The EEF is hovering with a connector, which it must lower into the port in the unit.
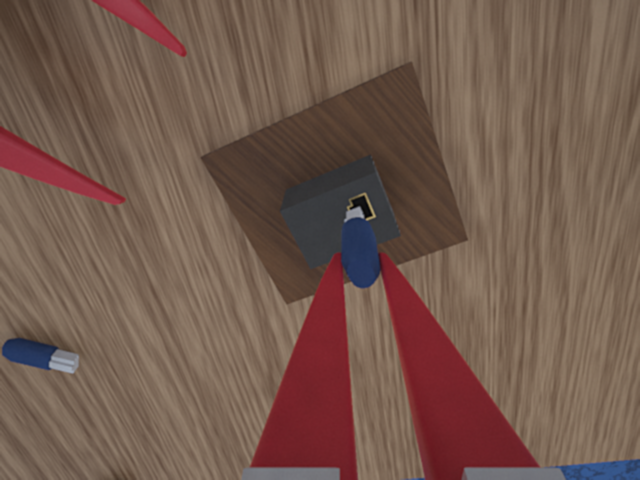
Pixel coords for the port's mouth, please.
(362, 208)
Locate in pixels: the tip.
(357, 219)
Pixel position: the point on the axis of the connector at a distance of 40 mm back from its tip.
(360, 265)
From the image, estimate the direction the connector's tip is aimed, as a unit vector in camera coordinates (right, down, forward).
[0.04, -0.47, 0.88]
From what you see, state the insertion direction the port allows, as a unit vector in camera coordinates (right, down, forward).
[0.02, -0.46, 0.89]
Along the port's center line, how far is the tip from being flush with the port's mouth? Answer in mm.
12.1 mm
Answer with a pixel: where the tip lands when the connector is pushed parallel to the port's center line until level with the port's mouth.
(356, 209)
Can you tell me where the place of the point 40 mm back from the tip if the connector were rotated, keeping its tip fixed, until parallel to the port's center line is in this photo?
(363, 264)
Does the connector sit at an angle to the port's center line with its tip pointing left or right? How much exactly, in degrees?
Right, 1 deg
